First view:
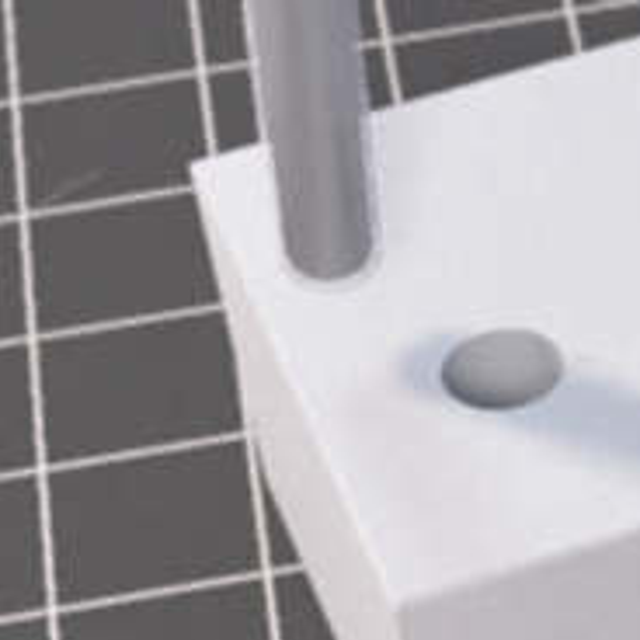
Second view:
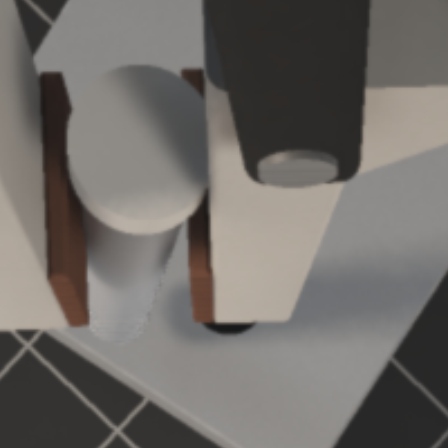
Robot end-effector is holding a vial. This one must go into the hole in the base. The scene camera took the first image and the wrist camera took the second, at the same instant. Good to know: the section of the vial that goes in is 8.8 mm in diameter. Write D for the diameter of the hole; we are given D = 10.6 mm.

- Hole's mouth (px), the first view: x=502, y=369
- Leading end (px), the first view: x=330, y=261
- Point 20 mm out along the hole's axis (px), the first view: x=470, y=179
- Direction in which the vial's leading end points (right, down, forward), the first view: [-0.04, 0.63, 0.78]
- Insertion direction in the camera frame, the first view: [0.04, 0.67, 0.74]
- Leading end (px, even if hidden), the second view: x=116, y=311
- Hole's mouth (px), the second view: x=228, y=296
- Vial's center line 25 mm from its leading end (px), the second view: x=121, y=280
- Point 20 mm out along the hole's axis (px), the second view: x=230, y=273
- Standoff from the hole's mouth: 7.4 mm
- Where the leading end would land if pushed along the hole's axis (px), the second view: x=120, y=318
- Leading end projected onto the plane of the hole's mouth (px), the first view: x=344, y=328
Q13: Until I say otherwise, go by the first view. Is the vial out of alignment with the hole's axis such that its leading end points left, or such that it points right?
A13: Left
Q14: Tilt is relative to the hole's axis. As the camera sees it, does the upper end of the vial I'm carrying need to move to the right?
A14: No
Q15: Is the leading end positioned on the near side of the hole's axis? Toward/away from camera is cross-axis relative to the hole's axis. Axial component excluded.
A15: No
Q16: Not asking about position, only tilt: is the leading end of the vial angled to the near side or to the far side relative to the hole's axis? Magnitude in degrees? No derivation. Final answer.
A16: 4° to the far side
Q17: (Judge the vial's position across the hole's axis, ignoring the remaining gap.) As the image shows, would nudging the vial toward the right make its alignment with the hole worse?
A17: No
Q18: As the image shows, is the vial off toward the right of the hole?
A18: No
